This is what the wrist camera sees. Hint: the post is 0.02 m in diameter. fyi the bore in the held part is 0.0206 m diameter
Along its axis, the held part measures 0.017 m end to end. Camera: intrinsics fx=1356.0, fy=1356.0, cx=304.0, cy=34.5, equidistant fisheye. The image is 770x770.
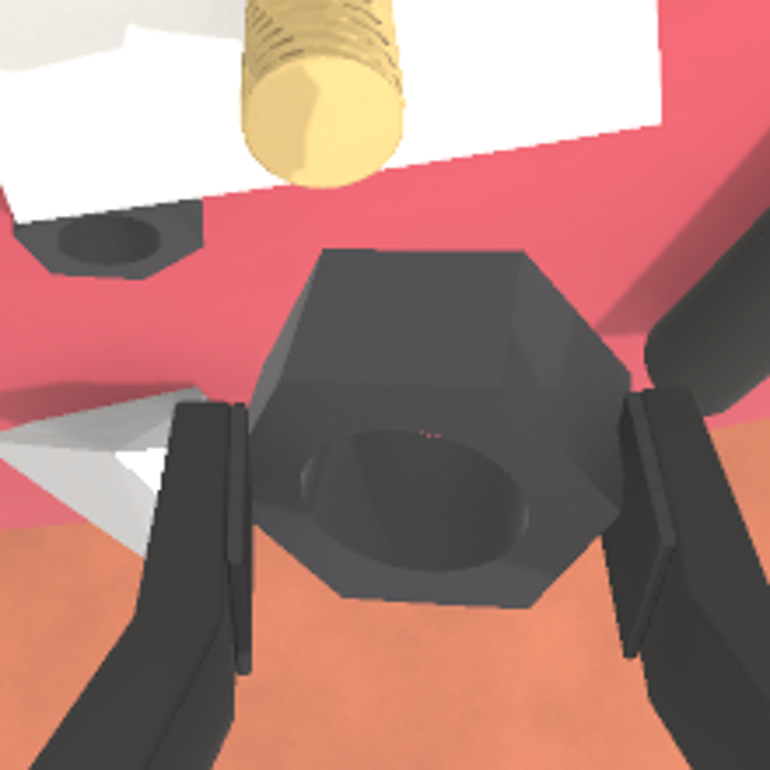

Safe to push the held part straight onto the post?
No. Swing the held part's tail end 14° right, pivoting on its leading end. Shift the held part 10.6 mm left and 3.7 mm to the near side. Then push it straight on.
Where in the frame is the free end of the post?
x=323, y=127
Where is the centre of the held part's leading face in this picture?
x=443, y=369
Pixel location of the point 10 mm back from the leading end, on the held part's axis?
x=426, y=446
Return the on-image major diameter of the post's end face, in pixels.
155
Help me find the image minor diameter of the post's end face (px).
123
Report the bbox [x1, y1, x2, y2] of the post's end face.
[246, 63, 400, 187]
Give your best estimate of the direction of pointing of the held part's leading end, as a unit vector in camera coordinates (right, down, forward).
[0.23, -0.54, 0.81]
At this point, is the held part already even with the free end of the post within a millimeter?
No
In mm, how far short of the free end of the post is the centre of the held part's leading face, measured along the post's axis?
36.2 mm
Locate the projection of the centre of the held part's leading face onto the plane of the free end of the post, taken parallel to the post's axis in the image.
x=415, y=145
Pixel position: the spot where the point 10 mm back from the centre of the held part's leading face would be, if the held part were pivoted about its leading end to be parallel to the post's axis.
x=452, y=447
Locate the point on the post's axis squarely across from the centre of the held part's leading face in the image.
x=331, y=352
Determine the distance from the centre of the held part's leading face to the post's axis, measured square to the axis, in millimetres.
11.3
